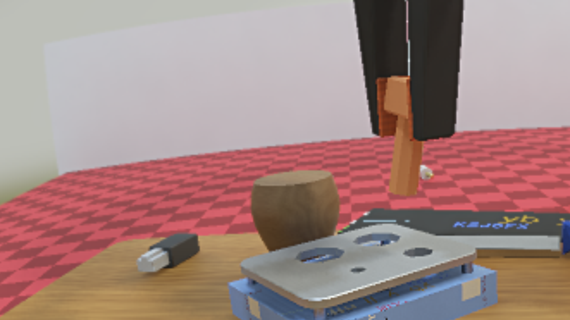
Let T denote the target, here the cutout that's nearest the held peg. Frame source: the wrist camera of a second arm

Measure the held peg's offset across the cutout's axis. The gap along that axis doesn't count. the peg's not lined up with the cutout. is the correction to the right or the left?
to the right

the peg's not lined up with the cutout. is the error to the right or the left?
to the left

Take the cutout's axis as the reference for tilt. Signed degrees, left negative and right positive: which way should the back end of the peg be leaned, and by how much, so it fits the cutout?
-10°

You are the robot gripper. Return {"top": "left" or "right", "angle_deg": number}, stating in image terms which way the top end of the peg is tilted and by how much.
{"top": "right", "angle_deg": 10}

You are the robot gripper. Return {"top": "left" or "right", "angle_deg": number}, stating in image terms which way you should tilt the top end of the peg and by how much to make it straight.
{"top": "left", "angle_deg": 10}
